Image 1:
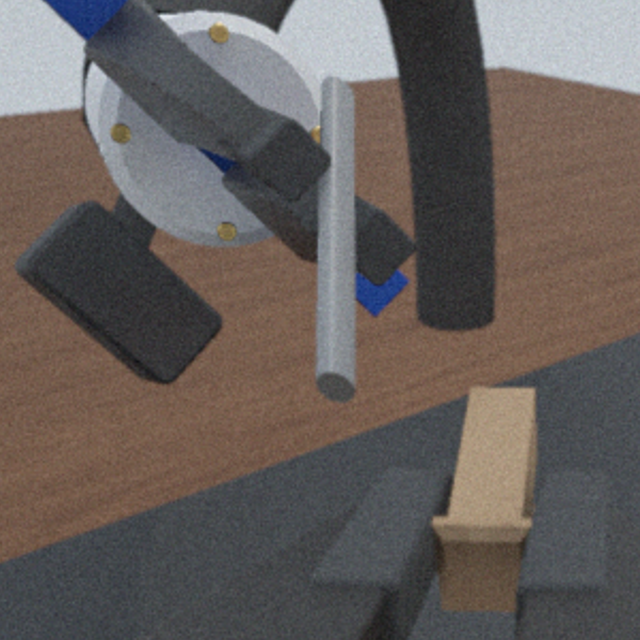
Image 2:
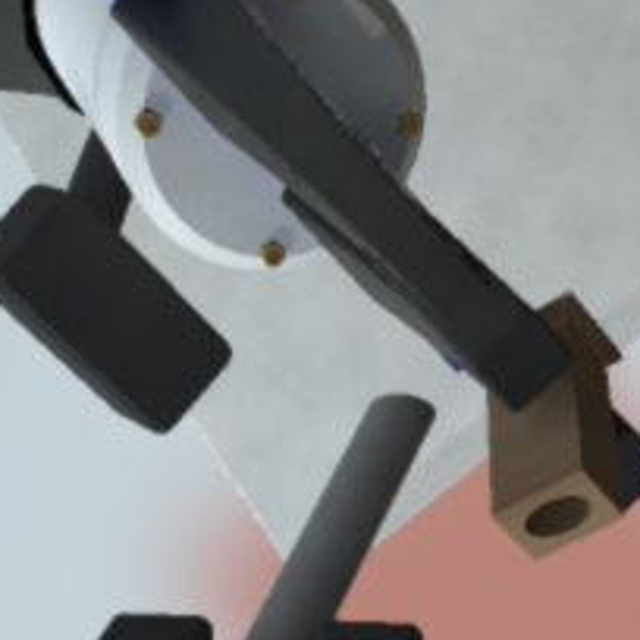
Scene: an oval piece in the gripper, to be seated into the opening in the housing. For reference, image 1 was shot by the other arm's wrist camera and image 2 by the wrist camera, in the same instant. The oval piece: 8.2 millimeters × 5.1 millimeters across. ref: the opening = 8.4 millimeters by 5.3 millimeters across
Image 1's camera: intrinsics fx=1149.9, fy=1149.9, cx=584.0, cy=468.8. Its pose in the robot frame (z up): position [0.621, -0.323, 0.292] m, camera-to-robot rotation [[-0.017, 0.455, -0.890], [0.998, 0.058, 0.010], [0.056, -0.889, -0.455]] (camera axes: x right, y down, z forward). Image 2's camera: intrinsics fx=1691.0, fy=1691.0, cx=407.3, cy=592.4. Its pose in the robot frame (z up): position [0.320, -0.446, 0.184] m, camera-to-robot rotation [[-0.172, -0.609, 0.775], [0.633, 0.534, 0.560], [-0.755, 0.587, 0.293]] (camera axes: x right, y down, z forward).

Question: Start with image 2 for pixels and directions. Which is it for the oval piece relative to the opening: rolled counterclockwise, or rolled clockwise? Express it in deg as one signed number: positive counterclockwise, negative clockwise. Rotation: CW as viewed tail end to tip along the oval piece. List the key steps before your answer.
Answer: Across its tip, its midline runs from (391, 394) to (412, 429)
Matched to the opening, that would run from (388, 394) to (415, 429)
So it's rolled about 11° clockwise
So: -11
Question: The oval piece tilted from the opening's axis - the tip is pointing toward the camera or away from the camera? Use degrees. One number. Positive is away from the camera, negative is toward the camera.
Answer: -4
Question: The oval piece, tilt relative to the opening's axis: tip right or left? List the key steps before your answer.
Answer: Tip at (402, 412)
30 mm back along its center line: (290, 628)
If it were straight, that would be at (398, 624)
The difference has a component of 111.2 px left
At about 10.69 px/mm, that's 111.2 / 10.69 = 10.4 mm
Its tail end leans asin(10.4 / 30) = 20° that way, so its tip points right
So: right
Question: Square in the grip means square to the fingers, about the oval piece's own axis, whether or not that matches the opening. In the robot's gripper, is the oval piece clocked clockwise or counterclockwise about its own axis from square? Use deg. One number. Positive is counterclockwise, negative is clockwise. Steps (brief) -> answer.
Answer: Across its tip, its midline runs from (391, 394) to (412, 429)
Square in the fingers, that would run from (402, 395) to (401, 428)
So it's rolled about 27° counterclockwise
So: 27
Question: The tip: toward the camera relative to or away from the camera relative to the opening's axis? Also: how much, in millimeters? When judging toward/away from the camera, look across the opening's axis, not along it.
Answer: 18.5 mm toward
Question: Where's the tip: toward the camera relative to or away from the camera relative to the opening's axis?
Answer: toward
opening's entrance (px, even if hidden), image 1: (504, 421)
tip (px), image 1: (335, 387)
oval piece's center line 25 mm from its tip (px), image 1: (336, 255)
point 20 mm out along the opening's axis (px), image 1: (515, 343)
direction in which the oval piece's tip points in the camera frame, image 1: [0.10, 0.86, -0.50]
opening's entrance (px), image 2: (557, 516)
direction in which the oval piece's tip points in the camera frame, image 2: [0.35, -0.74, 0.57]
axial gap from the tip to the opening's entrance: 2.5 mm
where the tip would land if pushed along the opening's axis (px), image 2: (402, 396)
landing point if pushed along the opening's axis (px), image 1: (332, 398)
